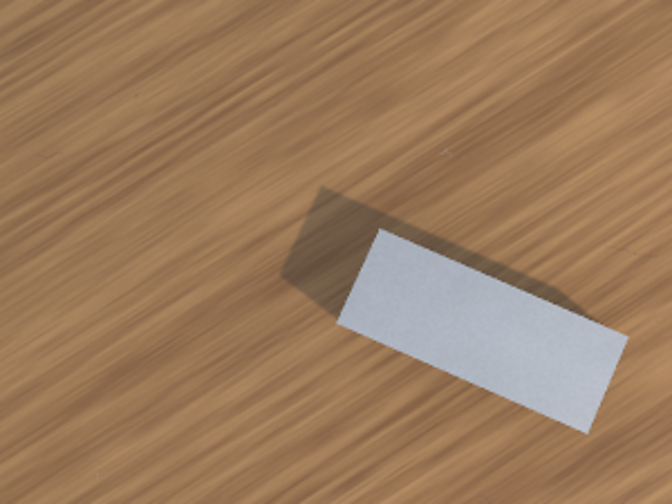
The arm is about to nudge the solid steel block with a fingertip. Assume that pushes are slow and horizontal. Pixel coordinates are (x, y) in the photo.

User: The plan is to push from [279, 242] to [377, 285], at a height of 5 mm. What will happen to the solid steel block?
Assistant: It slides along with almost no turn.
